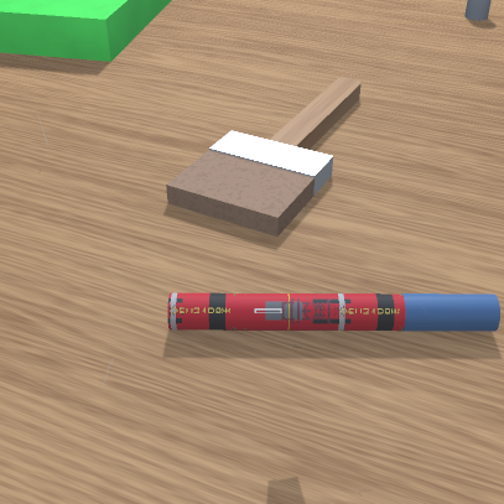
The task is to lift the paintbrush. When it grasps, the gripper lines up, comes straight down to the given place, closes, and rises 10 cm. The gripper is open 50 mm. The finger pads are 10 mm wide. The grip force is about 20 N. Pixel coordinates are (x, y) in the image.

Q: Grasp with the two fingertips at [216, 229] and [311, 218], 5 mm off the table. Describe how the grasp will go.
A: It slips out as the fingers close.
